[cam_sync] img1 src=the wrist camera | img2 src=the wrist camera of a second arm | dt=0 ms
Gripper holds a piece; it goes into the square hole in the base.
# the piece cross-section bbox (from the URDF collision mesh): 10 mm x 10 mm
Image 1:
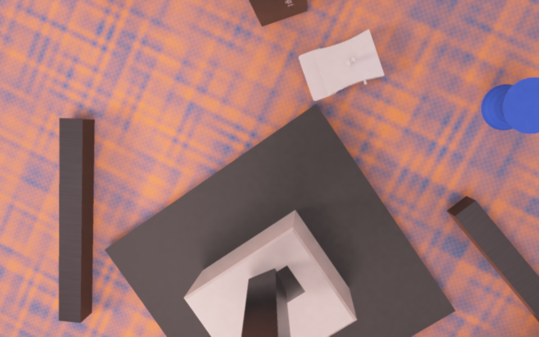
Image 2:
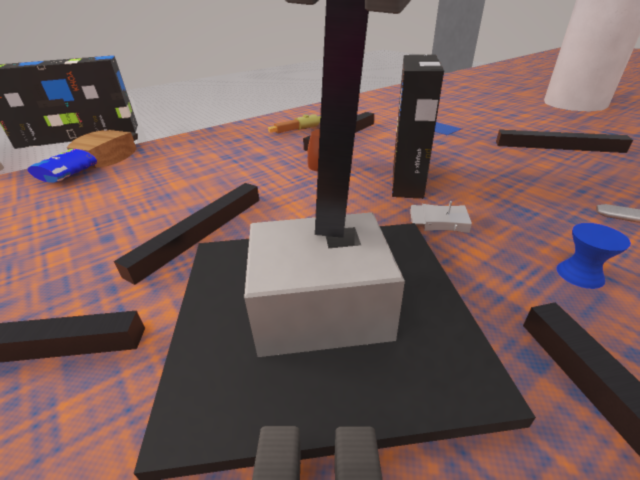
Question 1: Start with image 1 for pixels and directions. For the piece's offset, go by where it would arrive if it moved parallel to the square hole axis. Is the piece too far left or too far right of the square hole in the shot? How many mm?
Left, 5 mm

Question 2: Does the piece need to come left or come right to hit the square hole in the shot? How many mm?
Right, 5 mm

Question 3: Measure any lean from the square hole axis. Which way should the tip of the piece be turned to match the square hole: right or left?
Right

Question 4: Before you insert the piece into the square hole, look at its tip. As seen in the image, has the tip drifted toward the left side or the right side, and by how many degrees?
The left side, 5 degrees

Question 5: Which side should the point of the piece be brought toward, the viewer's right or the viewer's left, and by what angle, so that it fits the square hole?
The viewer's right, 5°

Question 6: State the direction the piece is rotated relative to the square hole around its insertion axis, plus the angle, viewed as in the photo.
clockwise, 12°
